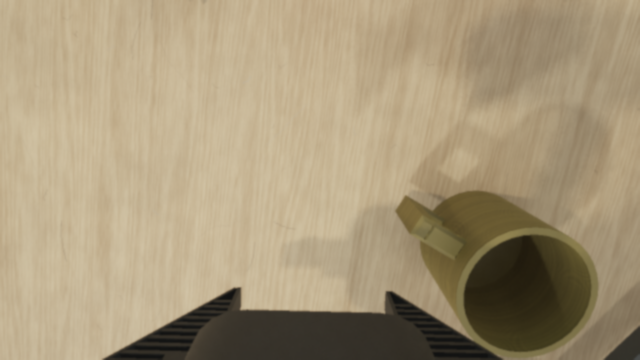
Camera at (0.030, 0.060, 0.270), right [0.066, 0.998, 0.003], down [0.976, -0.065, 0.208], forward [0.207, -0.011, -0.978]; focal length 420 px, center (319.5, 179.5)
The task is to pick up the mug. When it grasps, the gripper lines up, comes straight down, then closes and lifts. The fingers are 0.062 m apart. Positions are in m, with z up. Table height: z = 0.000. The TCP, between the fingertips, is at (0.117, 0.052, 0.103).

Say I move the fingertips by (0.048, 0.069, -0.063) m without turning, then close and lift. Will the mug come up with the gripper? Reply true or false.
false

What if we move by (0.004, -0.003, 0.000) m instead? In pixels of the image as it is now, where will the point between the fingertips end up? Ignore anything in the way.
(306, 306)

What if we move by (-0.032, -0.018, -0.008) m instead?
(267, 224)

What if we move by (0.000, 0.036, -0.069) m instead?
(375, 238)

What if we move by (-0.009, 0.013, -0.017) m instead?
(340, 261)

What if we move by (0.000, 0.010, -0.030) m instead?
(333, 268)

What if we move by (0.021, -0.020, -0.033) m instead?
(278, 306)

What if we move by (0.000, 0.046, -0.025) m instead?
(408, 267)

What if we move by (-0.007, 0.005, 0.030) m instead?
(323, 320)
